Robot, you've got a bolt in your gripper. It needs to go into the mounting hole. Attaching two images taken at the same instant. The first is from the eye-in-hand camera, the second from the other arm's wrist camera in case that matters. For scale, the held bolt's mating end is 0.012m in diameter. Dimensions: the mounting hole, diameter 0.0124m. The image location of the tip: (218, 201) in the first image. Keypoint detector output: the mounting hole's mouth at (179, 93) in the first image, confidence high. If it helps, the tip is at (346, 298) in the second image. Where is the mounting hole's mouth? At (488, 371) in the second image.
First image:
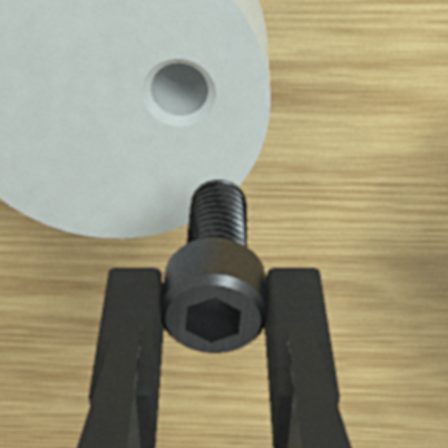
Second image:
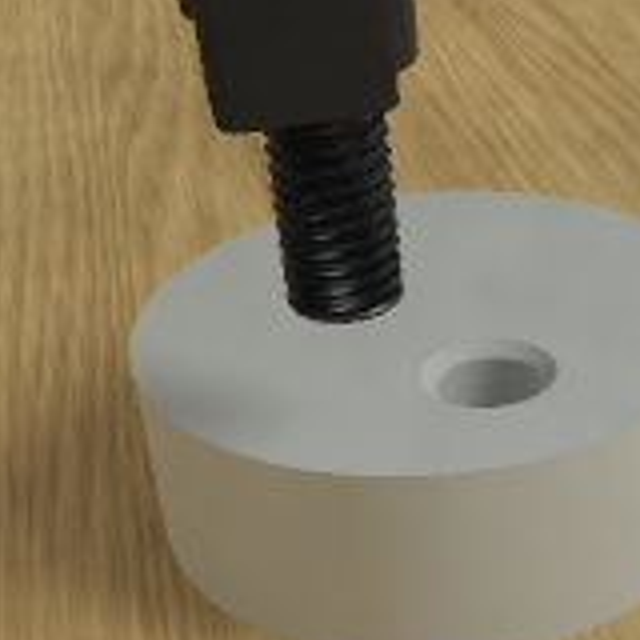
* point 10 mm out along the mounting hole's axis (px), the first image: (175, 116)
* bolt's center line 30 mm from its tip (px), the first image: (214, 298)
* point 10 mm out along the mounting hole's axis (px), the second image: (483, 292)
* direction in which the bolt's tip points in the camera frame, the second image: [0.03, 0.82, 0.57]
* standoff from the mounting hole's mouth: 16.5 mm
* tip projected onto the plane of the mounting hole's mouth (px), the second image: (363, 437)
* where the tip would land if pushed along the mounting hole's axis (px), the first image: (220, 159)
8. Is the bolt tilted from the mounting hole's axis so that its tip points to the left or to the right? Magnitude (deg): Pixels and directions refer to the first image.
0.0 degrees
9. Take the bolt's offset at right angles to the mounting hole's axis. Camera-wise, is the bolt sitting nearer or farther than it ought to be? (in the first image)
farther
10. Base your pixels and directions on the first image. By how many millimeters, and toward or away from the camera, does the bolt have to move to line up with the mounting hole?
15.2 mm toward the camera.
